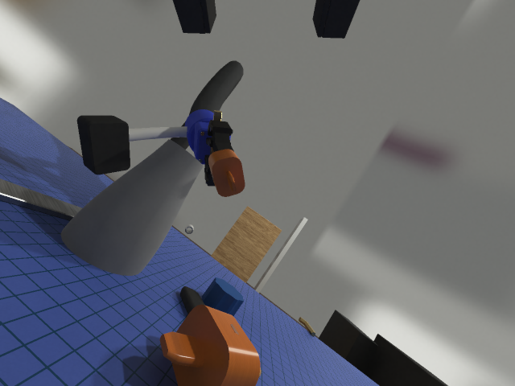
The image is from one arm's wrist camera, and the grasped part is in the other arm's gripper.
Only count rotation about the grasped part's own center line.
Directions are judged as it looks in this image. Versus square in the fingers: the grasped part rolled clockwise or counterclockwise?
counterclockwise
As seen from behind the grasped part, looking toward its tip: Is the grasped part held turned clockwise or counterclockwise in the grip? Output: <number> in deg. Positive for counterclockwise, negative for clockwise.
-18
